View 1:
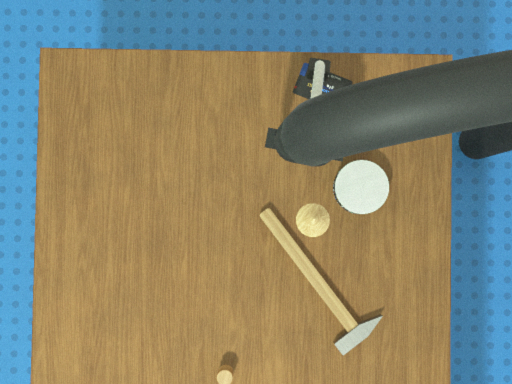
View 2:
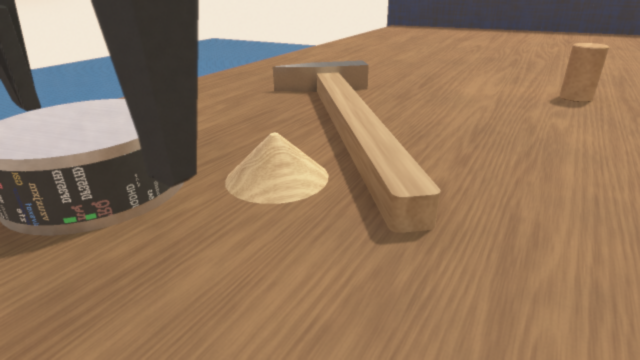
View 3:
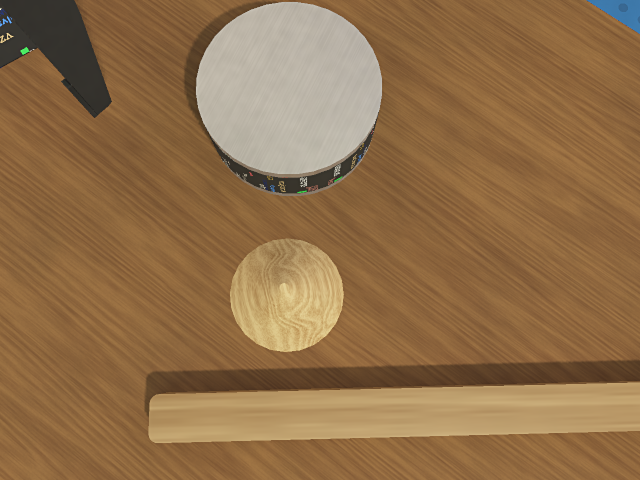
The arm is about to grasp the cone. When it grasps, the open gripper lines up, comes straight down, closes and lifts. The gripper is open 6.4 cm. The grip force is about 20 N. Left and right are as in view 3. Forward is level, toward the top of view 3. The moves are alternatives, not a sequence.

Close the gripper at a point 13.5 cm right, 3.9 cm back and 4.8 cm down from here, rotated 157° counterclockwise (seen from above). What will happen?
A finger hits the cone on the way in.

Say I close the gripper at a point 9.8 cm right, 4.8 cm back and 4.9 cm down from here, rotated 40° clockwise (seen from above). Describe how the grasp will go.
It slips out of the fingers as they lift.

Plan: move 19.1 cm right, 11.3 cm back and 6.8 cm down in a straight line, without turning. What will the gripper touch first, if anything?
The hammer

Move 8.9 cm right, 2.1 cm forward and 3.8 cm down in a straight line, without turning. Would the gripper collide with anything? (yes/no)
yes
